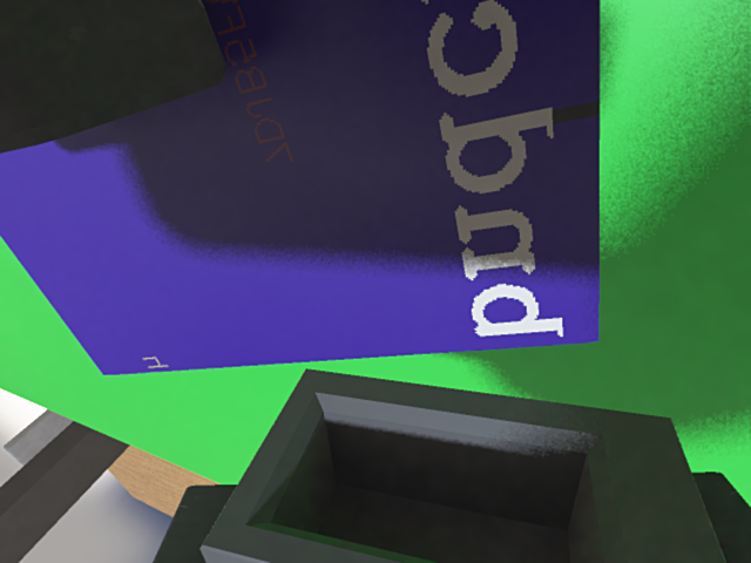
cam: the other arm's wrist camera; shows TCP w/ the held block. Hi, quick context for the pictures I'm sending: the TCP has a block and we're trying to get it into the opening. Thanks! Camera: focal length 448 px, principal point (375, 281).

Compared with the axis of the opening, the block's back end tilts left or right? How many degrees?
left, 10°
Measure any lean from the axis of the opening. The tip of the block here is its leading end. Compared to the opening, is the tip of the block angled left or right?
Right.
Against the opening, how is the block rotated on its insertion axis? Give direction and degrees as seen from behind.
Anticlockwise 4°
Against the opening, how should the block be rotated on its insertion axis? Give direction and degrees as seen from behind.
Clockwise 4°
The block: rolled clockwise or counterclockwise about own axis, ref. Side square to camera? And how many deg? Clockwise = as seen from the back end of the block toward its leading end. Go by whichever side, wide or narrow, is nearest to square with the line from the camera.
clockwise, 24°
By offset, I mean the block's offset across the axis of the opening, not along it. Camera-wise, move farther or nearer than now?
Farther
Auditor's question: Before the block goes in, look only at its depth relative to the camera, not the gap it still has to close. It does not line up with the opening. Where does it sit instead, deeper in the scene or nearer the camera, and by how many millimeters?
Nearer the camera, 4.3 mm
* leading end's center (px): (342, 298)
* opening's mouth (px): (436, 477)
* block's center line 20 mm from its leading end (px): (263, 65)
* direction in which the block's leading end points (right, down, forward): [0.24, 0.84, 0.49]
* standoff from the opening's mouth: 31.9 mm
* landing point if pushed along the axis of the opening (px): (368, 509)
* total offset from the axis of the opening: 10.1 mm
